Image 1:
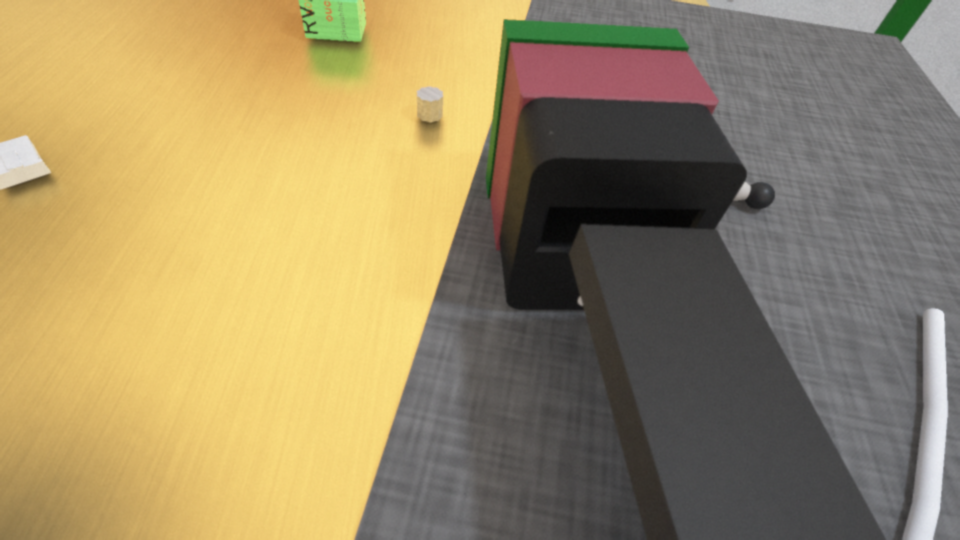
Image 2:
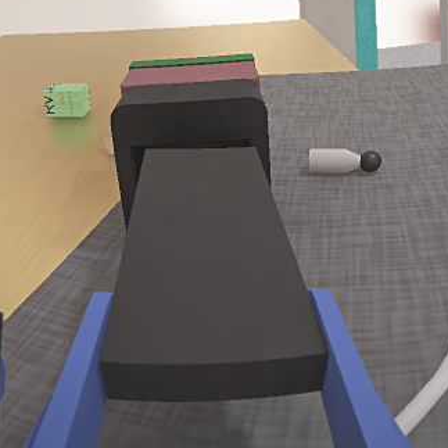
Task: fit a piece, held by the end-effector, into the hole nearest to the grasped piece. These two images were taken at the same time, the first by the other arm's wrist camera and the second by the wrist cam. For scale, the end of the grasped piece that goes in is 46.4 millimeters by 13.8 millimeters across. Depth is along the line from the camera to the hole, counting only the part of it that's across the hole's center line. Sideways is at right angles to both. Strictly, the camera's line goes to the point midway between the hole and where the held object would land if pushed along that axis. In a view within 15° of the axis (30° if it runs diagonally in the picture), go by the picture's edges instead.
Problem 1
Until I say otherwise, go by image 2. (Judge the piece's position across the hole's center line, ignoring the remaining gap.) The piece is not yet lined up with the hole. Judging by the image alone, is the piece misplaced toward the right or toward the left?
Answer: Toward the right
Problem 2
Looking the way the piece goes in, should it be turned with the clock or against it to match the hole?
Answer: Against it
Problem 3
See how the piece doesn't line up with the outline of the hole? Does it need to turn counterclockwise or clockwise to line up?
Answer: counterclockwise
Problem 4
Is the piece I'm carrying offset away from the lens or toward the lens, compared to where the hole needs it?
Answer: It's offset toward the lens.
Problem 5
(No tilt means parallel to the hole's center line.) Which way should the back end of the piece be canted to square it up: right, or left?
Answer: It should be canted left.
